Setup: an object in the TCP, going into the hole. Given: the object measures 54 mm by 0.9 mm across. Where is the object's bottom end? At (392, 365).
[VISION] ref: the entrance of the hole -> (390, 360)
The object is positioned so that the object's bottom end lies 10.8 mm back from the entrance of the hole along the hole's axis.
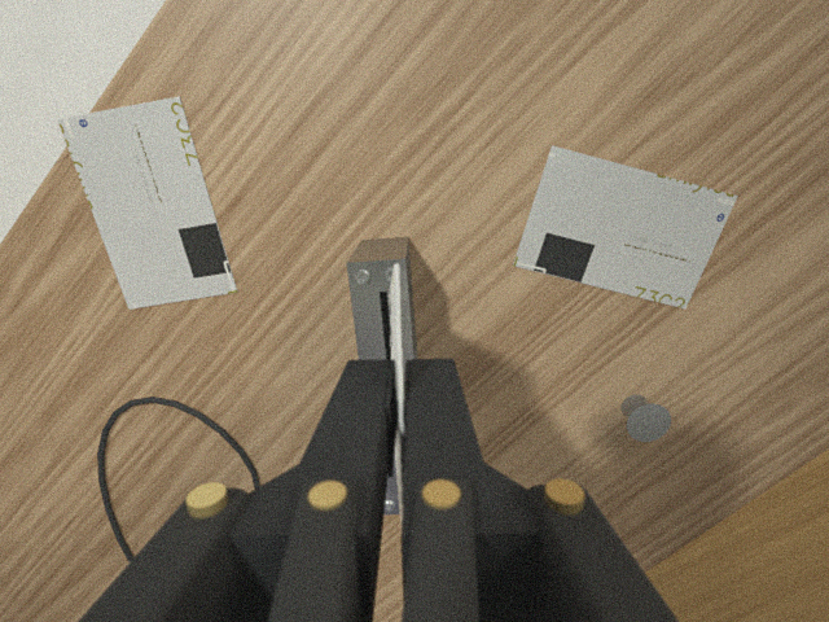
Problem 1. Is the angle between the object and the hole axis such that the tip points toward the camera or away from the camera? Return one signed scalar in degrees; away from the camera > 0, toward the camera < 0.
+20

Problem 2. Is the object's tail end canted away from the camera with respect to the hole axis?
No

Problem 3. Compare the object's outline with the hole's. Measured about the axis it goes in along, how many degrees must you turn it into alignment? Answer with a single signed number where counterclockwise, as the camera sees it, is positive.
+3 degrees

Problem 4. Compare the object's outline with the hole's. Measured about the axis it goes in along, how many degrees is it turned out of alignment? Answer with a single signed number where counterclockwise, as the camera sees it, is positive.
-3 degrees

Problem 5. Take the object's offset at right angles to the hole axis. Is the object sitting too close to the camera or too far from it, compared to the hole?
Too close

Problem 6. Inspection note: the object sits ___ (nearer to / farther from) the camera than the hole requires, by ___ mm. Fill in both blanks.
Nearer to, 3 mm

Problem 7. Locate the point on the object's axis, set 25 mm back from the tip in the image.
(394, 373)

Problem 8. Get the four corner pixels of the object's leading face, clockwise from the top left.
(389, 296), (391, 295), (396, 436), (393, 436)

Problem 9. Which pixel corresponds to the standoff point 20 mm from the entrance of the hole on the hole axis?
(386, 384)

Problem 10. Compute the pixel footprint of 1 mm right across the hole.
2.6

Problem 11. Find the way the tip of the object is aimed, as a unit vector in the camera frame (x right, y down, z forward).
[-0.07, 0.02, 1.00]

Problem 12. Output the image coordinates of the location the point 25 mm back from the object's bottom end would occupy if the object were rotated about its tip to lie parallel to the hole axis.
(388, 400)

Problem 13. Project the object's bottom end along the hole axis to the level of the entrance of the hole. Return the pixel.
(394, 353)
